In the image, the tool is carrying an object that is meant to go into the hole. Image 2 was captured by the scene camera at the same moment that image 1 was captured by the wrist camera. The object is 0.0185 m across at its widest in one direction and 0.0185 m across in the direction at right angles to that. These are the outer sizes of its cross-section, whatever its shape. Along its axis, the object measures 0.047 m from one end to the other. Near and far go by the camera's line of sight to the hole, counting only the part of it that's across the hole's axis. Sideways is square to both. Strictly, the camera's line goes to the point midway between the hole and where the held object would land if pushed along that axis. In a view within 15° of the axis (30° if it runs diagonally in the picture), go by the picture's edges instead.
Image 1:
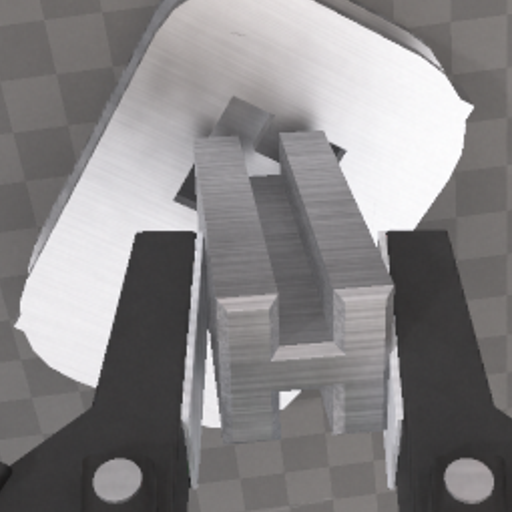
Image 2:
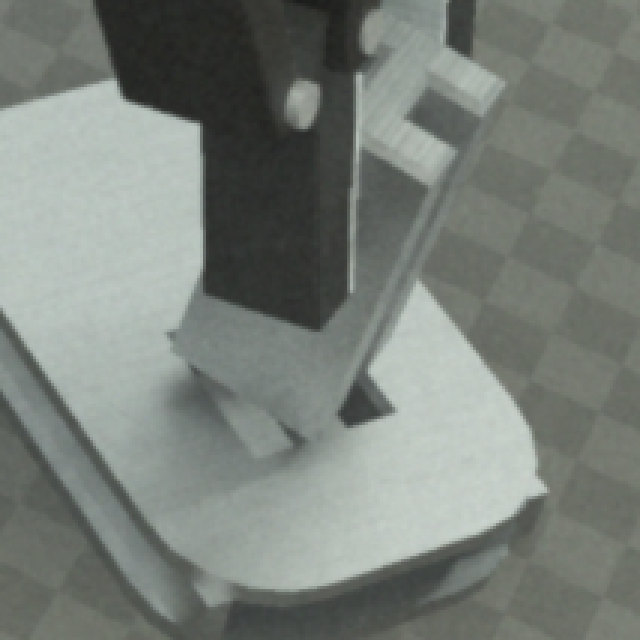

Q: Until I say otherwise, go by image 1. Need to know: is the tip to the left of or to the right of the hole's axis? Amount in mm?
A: left, 0.3 mm

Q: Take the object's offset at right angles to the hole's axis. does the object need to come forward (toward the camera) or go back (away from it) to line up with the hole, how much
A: forward, 1.1 mm

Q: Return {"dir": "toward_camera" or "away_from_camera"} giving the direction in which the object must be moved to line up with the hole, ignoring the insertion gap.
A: {"dir": "toward_camera"}

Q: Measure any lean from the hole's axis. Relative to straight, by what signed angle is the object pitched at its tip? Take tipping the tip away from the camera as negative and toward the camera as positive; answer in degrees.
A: -3.7°

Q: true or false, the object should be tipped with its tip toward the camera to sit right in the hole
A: true

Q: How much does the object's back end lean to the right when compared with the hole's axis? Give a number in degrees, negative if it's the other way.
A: +3.1

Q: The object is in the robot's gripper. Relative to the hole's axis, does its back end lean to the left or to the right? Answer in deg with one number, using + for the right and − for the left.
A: +3.1

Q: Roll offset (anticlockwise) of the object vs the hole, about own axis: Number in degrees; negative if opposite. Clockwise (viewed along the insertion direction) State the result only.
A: +29.8

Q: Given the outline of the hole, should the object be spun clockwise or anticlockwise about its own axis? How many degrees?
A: clockwise, 29.8°
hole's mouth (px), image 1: [259, 175]
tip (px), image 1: [259, 191]
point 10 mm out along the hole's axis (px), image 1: [263, 208]
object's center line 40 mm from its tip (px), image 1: [298, 336]
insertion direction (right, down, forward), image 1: [-0.07, -0.49, 0.87]
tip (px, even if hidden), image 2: [278, 350]
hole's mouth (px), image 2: [280, 372]
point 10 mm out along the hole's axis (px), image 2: [299, 313]
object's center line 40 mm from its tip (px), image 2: [374, 125]
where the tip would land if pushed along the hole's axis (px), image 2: [273, 366]
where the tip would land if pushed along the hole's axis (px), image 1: [258, 182]

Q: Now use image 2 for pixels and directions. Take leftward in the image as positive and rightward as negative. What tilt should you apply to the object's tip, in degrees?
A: -3.3°

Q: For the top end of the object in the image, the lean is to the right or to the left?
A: right
